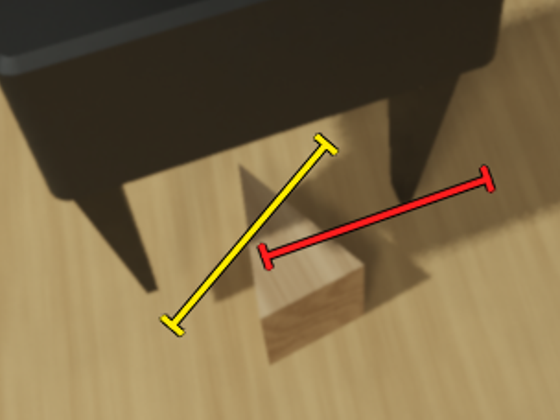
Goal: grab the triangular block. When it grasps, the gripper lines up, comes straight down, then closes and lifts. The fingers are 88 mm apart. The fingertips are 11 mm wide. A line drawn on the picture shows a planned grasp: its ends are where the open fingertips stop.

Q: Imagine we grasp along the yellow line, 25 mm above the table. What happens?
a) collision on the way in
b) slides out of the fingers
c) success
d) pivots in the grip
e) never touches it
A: c
